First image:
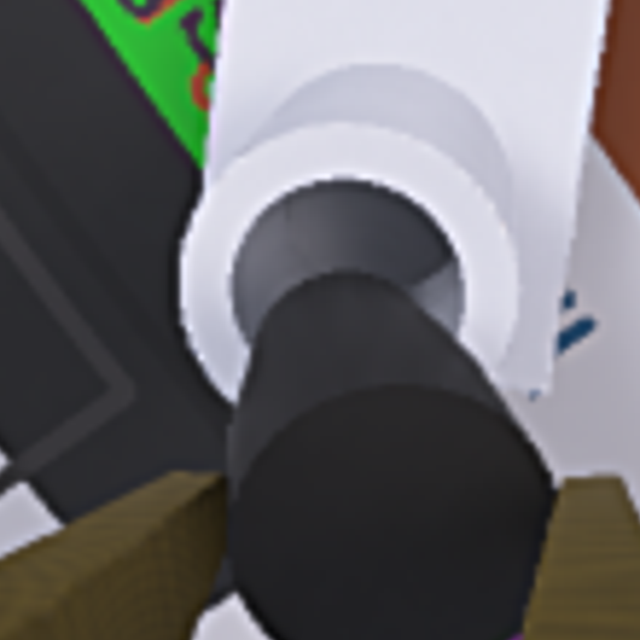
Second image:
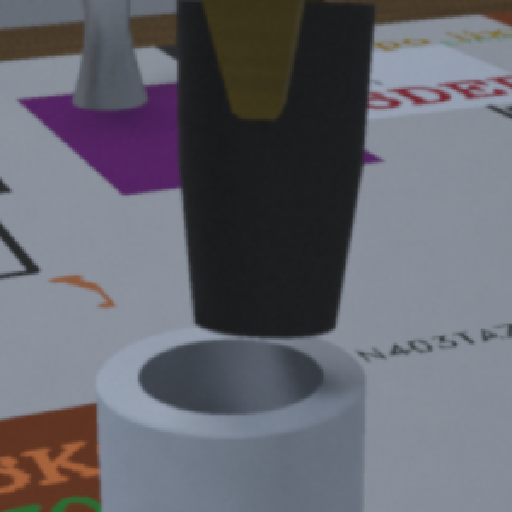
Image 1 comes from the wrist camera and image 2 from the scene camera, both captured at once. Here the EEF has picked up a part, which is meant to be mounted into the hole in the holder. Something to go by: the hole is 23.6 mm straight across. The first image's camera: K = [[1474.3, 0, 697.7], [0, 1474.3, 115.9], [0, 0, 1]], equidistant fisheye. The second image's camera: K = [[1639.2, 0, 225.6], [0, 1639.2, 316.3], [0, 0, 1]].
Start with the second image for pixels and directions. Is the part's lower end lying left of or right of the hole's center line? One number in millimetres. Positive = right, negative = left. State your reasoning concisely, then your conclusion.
Tip at (264, 323), hole at (230, 375)
Gap along the axis ≈ 7.4 mm
Pushed straight in, it lands at (265, 376)
Its miss has a component of 34.1 px right
Scale that way ≈ 7.89 px/mm
Offset = 34.1 / 7.89 = 4.3 mm
Answer: 4.3
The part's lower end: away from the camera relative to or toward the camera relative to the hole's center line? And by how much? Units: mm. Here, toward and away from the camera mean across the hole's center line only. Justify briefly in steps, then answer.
The second image: tip at (264, 323), hole at (230, 375)
The first image: tip at (345, 361), hole at (347, 294)
Let g be the gap along the axis, d the offset away from the second image's camera, and s the offset to the right in the second image
s ≈ 4.3 mm
In the second image it looks 6.4 mm out along the axis: 0.91 g + 0.41 d = 6.4
In the first image it looks 1.7 mm across the axis (right is positive): 0.85 d + 0.53 s = 1.7
Solving: g = 7.3 mm, d = -0.7 mm
Answer: toward, 0.7 mm
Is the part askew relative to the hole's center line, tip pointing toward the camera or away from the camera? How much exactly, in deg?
toward, 10°
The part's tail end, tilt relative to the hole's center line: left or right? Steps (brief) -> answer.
Tip at (264, 323)
20 mm back along its center line: (270, 163)
If it were straight, that would be at (264, 169)
The difference has a component of 6.4 px right
At about 8.24 px/mm, that's 6.4 / 8.24 = 0.8 mm
Its tail end leans asin(0.8 / 20) = 2° that way, so its tip points left
Answer: right
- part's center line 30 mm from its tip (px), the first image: (381, 489)
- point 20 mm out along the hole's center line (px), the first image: (325, 362)
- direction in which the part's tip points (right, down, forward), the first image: [-0.31, -0.17, 0.93]
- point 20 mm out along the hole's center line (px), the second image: (229, 225)
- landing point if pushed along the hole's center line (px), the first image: (351, 336)
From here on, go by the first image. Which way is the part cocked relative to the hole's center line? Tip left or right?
left
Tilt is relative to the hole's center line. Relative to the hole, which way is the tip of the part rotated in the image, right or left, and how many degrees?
Left, 10 degrees
